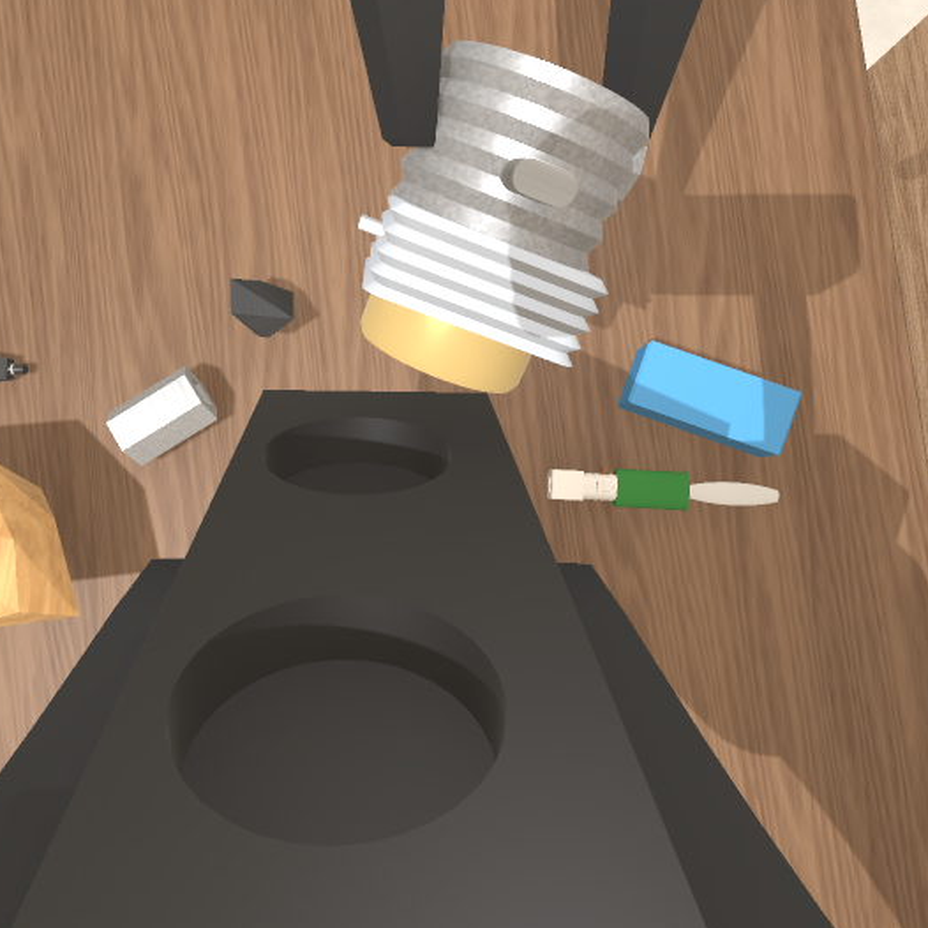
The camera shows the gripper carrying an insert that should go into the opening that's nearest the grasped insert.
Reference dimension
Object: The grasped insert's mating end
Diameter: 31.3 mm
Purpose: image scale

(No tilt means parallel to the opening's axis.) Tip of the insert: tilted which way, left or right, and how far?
19.4° to the left
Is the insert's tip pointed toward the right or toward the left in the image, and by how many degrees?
Toward the left, 19.4°
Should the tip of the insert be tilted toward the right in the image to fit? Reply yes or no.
yes
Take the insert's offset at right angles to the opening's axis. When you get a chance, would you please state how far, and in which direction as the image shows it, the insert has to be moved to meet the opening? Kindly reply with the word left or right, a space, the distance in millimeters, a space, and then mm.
left 14.0 mm
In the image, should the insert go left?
Yes
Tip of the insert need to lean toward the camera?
No
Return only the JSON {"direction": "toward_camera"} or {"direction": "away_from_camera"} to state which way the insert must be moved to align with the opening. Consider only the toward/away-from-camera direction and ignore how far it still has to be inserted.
{"direction": "toward_camera"}
